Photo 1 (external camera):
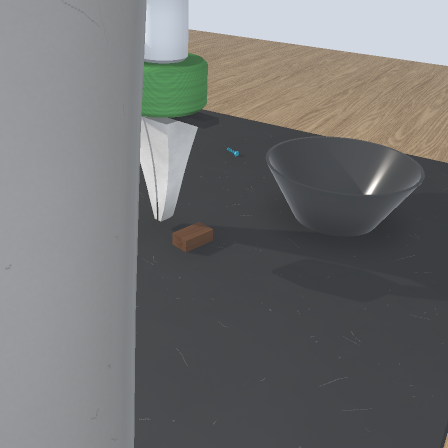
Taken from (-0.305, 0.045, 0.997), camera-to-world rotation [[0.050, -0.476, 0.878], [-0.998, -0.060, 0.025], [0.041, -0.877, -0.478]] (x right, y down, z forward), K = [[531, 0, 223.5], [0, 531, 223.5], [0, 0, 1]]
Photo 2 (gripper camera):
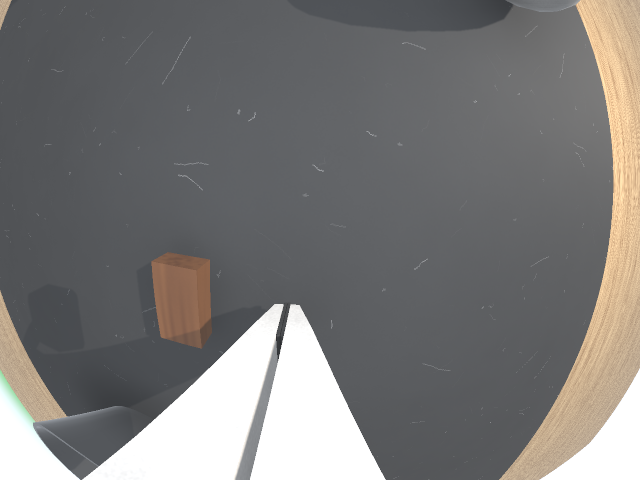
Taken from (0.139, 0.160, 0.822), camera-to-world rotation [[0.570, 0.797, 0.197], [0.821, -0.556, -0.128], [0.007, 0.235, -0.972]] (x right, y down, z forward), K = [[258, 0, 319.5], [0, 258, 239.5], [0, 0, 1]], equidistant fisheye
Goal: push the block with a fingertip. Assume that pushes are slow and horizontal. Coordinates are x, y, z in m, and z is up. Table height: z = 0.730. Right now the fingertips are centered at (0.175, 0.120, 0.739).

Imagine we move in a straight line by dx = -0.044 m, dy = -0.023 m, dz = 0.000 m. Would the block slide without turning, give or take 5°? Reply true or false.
false
